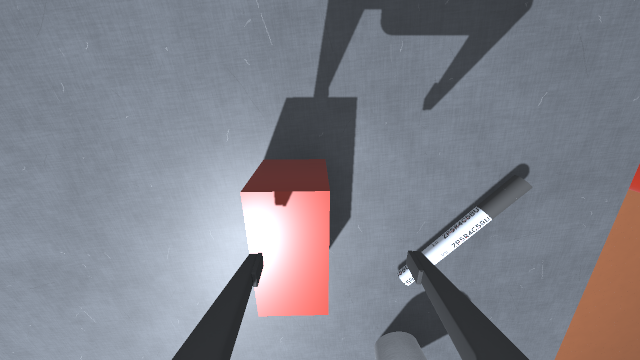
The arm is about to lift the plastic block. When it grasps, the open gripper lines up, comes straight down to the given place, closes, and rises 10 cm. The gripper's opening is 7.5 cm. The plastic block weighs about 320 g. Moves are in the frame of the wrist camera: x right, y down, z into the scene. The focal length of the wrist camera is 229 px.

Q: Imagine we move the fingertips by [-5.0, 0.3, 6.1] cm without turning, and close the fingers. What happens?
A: A finger hits the plastic block on the way in.
